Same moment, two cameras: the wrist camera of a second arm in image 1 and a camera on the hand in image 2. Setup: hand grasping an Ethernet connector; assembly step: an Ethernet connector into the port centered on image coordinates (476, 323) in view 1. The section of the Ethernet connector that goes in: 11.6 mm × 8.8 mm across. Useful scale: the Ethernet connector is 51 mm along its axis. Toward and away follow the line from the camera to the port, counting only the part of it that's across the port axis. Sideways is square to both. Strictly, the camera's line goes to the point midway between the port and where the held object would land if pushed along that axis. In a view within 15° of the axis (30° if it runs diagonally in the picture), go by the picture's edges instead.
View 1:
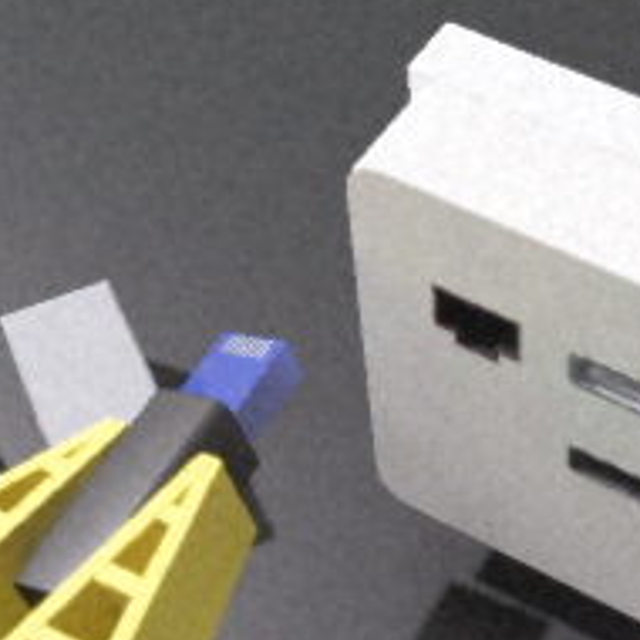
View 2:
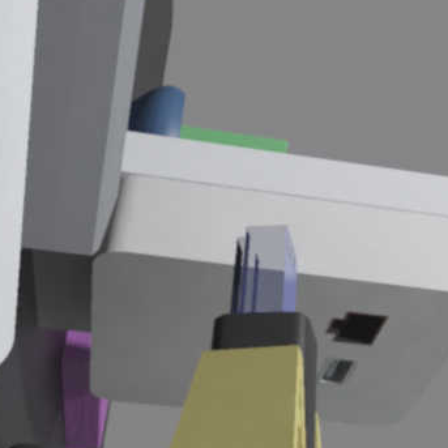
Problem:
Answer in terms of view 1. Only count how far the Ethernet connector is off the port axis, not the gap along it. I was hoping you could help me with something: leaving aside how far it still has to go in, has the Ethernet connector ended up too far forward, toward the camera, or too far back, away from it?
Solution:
back

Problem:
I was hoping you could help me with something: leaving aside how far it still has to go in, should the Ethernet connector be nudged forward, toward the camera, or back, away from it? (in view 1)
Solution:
forward

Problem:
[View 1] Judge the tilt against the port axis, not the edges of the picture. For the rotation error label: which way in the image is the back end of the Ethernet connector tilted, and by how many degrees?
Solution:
Right, 3°

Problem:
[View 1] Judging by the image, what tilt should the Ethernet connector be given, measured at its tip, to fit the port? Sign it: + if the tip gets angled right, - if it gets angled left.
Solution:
3°

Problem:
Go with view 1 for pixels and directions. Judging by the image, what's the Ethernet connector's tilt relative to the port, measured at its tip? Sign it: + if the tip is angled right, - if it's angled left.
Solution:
-3°

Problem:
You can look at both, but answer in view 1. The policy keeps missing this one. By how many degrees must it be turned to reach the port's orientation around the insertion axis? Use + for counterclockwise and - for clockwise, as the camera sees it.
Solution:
-19°

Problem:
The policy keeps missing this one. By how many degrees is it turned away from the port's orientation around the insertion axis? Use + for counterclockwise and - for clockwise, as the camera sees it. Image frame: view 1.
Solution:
19°

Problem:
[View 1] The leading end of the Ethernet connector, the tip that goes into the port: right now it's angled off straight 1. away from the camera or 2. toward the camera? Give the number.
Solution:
1

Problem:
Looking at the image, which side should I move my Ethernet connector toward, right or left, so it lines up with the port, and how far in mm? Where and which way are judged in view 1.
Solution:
Right, 20 mm

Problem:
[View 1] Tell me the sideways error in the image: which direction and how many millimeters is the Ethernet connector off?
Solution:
Left, 20 mm

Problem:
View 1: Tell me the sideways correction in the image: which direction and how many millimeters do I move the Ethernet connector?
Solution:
Right, 20 mm
